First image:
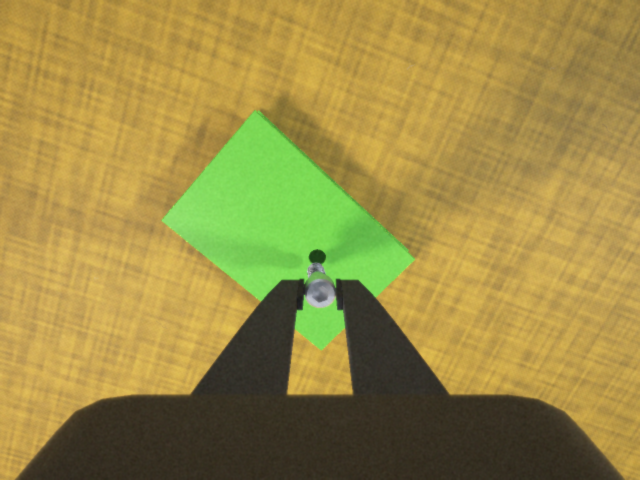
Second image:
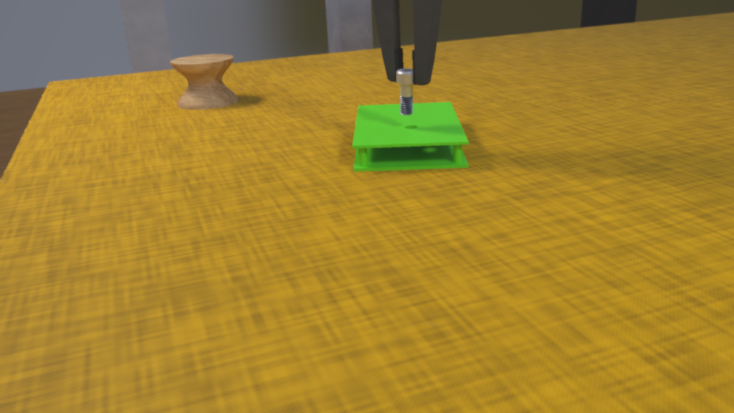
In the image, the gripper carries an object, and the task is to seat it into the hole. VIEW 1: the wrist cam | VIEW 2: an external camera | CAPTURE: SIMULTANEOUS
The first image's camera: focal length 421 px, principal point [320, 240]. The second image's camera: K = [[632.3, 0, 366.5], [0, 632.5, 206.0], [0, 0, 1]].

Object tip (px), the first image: [315, 270]
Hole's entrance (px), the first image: [317, 257]
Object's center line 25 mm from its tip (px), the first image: [320, 293]
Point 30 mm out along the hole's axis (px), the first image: [318, 281]
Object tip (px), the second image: [406, 113]
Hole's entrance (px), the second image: [411, 127]
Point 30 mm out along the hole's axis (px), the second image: [410, 77]
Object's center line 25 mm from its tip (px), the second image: [406, 72]
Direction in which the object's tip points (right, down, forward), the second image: [0.02, 0.91, 0.42]
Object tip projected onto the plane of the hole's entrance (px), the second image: [406, 127]
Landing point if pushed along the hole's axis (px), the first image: [315, 264]
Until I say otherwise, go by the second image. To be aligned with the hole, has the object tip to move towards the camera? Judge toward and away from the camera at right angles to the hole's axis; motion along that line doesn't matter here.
No
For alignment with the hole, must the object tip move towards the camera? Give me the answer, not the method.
No
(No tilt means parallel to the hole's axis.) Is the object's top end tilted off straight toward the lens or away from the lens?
Toward the lens, 3 degrees.
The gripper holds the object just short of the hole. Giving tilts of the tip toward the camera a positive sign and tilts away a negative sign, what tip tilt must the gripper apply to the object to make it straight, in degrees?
+3°
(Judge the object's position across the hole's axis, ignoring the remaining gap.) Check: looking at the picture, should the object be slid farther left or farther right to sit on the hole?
Farther right
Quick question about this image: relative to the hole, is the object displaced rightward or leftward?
It's displaced leftward.
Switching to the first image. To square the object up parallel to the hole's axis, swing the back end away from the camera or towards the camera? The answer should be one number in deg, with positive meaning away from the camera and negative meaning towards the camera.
-1
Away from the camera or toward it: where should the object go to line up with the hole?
Toward it
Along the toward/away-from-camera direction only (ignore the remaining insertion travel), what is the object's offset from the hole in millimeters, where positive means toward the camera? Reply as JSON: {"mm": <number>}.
{"mm": -3.2}
